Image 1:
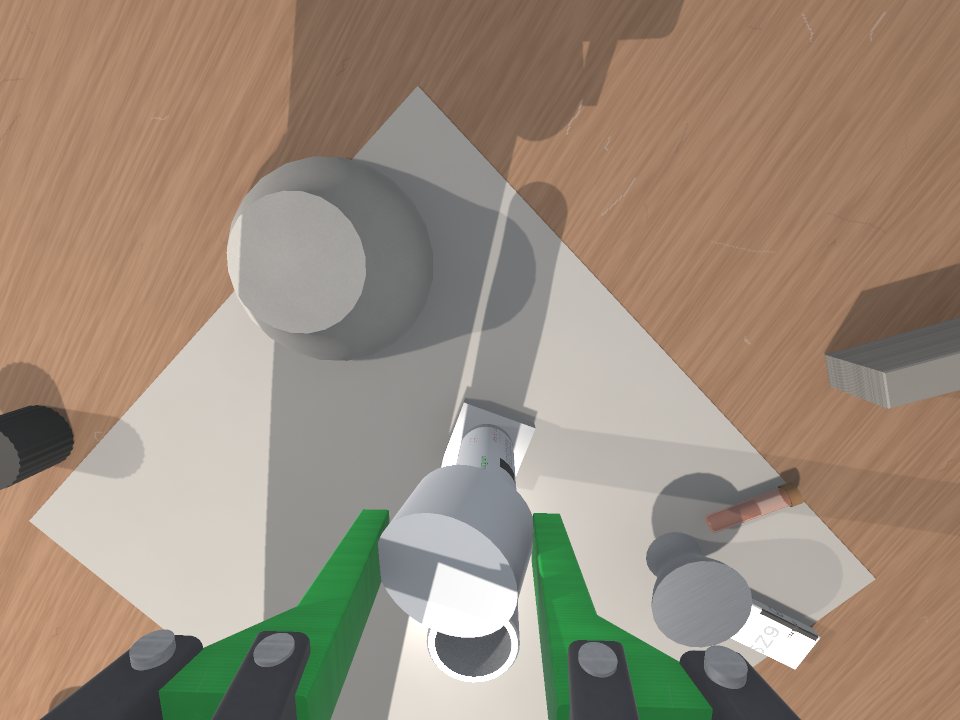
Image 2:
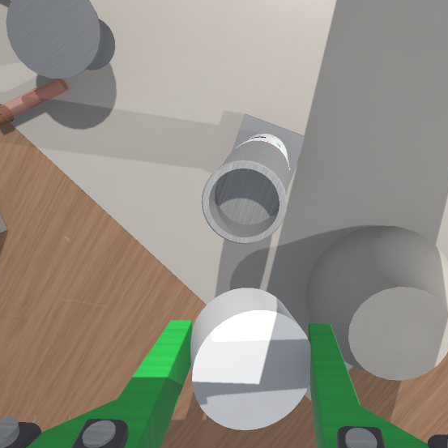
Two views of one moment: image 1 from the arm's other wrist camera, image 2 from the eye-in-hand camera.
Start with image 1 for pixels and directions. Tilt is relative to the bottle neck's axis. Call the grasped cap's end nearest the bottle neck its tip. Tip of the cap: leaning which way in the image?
Right
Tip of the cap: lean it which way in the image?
Left
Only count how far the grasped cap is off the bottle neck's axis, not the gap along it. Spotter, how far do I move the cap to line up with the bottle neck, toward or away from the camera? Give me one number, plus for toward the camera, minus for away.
-34.7 mm
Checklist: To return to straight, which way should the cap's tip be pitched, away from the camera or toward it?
The tip should be pitched 9° away from the camera.
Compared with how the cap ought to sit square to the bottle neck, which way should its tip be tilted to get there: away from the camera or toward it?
Away from the camera
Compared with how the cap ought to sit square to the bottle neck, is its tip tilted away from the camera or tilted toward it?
Toward it
